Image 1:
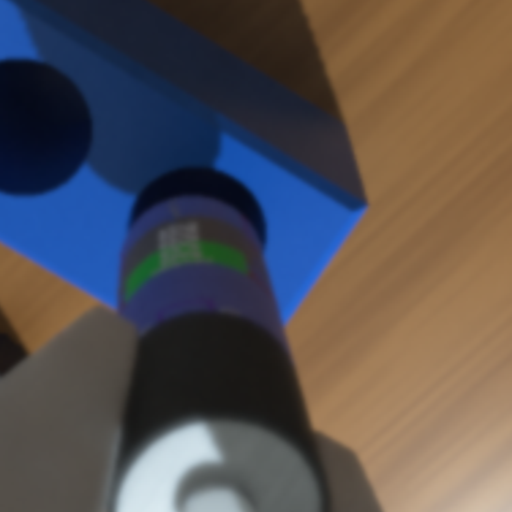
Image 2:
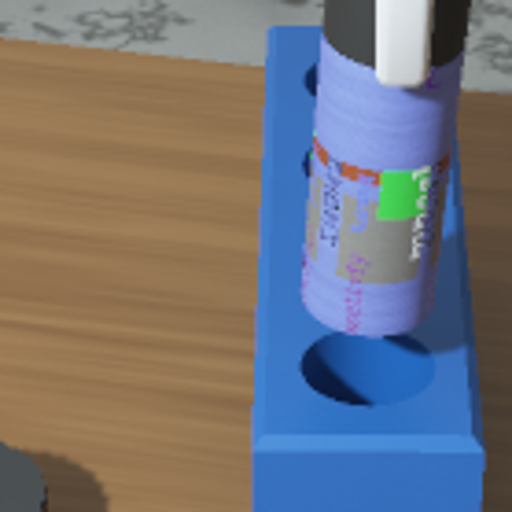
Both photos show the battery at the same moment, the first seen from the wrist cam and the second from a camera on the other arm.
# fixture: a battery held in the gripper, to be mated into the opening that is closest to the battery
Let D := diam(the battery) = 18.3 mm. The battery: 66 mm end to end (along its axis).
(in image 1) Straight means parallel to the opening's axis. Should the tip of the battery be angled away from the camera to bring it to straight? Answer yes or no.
no

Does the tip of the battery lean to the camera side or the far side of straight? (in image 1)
It leans to the far side, by 2°.

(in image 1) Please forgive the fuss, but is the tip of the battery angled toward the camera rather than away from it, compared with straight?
No

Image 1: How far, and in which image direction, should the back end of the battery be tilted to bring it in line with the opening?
4° to the left

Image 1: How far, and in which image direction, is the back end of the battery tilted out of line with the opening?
4° to the right
